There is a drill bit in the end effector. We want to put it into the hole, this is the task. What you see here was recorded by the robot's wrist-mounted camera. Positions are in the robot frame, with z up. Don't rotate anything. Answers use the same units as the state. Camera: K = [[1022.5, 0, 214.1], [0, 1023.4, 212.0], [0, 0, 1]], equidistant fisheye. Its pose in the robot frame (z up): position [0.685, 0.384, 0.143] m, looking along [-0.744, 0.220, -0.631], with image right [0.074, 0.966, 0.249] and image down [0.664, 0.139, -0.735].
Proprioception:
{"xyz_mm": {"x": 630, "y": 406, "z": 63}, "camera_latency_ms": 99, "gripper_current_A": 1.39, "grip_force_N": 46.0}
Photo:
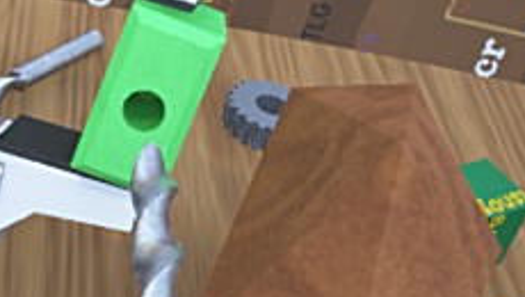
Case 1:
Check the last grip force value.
46.0 N
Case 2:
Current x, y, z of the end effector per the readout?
{"x": 630, "y": 406, "z": 63}
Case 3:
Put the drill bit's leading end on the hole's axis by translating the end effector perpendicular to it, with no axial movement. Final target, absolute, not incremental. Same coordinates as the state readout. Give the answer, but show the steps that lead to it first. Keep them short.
Now at {"x": 630, "y": 406, "z": 63}
Move by {"x": 0, "y": -3, "z": -1}
x: 630 + 0 = 630
y: 406 - 3 = 403
z: 63 - 1 = 62
=> {"x": 630, "y": 403, "z": 62}
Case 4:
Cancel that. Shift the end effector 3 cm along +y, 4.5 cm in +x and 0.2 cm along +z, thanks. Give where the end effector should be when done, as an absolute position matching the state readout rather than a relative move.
{"x": 675, "y": 436, "z": 65}
